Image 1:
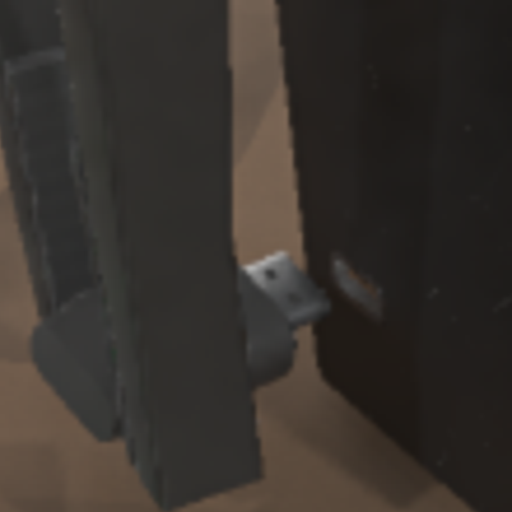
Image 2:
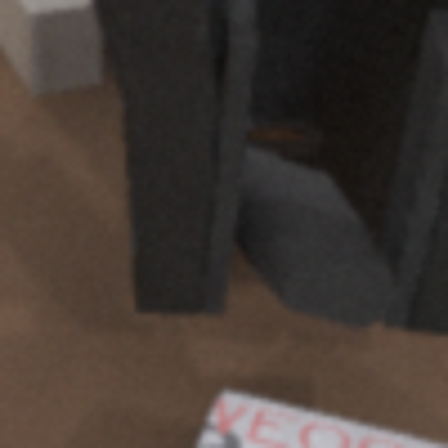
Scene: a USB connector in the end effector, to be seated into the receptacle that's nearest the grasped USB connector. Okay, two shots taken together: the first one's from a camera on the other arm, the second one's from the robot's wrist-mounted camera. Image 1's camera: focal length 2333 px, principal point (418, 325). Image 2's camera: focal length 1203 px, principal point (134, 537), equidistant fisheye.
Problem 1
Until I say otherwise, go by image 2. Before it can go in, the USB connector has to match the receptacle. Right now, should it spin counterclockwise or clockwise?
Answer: counterclockwise

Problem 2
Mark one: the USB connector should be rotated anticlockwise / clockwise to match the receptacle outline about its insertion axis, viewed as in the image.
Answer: anticlockwise

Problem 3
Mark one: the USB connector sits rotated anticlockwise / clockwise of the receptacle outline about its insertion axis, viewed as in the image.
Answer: clockwise

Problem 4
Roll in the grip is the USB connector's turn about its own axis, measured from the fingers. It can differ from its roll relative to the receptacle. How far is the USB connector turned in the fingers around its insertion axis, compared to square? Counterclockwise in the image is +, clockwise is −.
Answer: -23°

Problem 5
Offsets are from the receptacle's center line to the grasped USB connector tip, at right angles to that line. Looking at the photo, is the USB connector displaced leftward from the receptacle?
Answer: Yes

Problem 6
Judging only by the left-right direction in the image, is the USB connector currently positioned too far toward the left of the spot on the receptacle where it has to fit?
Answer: Yes

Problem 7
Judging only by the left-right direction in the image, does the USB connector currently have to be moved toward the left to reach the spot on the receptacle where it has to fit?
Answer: No

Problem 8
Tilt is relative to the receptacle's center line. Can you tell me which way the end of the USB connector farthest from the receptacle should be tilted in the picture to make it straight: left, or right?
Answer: Left

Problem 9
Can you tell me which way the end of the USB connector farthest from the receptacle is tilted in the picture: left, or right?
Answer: Right

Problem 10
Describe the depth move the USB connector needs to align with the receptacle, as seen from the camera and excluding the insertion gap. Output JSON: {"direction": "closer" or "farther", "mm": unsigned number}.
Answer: {"direction": "farther", "mm": 1.0}

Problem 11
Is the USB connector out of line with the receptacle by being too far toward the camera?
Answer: Yes

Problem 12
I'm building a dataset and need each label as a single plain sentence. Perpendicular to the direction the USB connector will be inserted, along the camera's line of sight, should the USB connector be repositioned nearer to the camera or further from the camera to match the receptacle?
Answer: It should be repositioned further from the camera.
